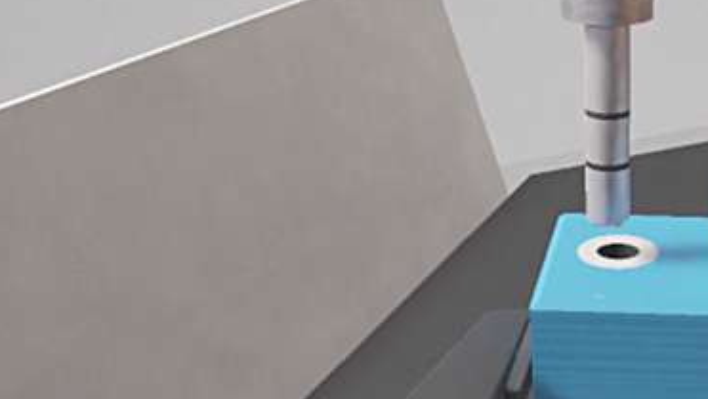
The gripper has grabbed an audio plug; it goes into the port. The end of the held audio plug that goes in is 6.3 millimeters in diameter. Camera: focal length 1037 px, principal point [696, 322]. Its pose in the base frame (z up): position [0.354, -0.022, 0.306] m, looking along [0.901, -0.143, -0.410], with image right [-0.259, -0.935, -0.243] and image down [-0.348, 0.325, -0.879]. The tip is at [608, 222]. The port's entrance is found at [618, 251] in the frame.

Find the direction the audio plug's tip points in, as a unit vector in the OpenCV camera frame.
[-0.04, 0.89, 0.46]
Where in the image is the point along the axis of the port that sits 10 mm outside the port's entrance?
[617, 189]
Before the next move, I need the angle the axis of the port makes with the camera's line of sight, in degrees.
66.2 deg
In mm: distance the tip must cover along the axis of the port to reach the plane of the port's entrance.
5.6 mm
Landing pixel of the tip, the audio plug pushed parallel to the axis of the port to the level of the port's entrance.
[608, 257]
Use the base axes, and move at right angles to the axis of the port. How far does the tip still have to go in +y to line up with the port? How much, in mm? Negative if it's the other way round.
-1.8
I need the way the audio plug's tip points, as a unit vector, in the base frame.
[0.12, 0.25, -0.96]
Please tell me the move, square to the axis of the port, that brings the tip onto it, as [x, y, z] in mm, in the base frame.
[1.8, -1.8, -0.3]
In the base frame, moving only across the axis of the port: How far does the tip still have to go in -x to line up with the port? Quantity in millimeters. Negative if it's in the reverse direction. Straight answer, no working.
-1.8
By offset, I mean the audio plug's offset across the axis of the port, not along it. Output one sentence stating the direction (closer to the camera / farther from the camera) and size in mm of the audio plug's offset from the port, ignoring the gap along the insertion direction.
The audio plug is 2.1 mm closer to the camera.
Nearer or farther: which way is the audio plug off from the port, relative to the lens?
Nearer
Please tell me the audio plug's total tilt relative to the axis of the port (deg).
0.2 deg
